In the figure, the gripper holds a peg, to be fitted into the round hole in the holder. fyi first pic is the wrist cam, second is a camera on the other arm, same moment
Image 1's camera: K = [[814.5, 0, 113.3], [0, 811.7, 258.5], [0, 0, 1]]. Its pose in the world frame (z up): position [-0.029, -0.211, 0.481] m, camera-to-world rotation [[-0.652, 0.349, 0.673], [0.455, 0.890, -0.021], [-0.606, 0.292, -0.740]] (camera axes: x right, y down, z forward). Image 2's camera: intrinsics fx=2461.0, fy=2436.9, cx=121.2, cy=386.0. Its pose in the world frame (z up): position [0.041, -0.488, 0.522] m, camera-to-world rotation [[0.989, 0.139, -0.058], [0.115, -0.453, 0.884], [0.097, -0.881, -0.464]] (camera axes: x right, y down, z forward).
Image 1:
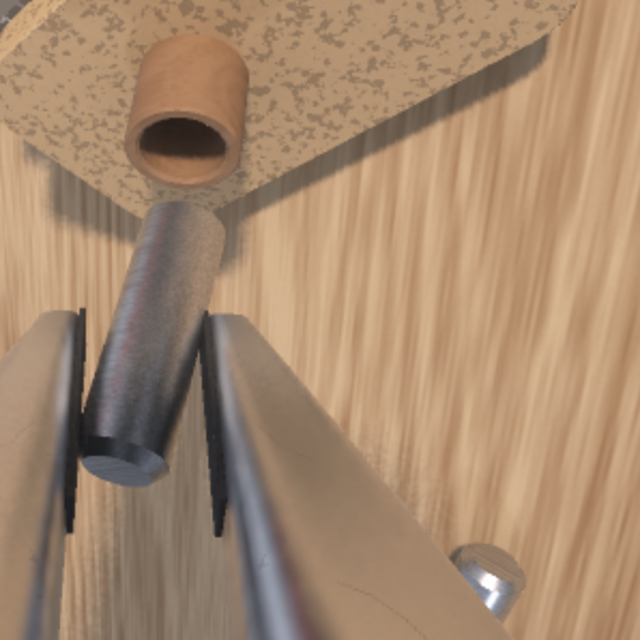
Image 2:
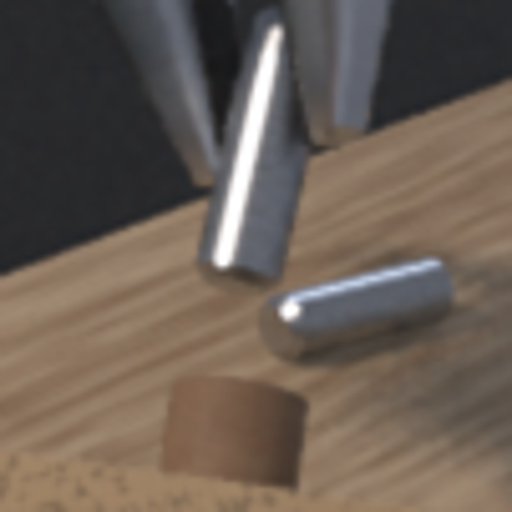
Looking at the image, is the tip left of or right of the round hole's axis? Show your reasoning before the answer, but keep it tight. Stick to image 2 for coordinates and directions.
Tip at (234, 287), round hole at (240, 393)
Gap along the axis ≈ 13.5 mm
Pushed straight in, it lands at (219, 391)
Its miss has a component of 20.8 px left
Scale that way ≈ 8.24 px/mm
Offset = 20.8 / 8.24 = 2.5 mm
Answer: Left

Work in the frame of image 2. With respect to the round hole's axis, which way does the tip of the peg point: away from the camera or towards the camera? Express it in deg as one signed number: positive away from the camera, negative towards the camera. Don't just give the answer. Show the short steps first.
Tip at (234, 287)
20 mm back along its center line: (269, 134)
If it were straight, that would be at (256, 135)
The difference has a component of 3.7 px towards the camera
At about 2.69 px/mm, that's 3.7 / 2.69 = 1.4 mm
Its tail end leans asin(1.4 / 20) = 4° that way, so its tip points away from the camera
Answer: 4

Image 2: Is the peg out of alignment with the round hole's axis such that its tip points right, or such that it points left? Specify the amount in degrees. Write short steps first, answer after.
Tip at (234, 287)
20 mm back along its center line: (269, 134)
If it were straight, that would be at (256, 135)
The difference has a component of 12.5 px right
At about 8.05 px/mm, that's 12.5 / 8.05 = 1.6 mm
Its tail end leans asin(1.6 / 20) = 5° that way, so its tip points left
Answer: 5° left
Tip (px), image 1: (186, 220)
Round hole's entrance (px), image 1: (182, 152)
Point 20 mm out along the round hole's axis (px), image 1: (164, 265)
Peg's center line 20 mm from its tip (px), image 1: (150, 350)
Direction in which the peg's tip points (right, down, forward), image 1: [0.26, -0.79, 0.55]
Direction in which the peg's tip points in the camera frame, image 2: [-0.22, 0.96, -0.16]
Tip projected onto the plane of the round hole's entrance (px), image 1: (196, 145)
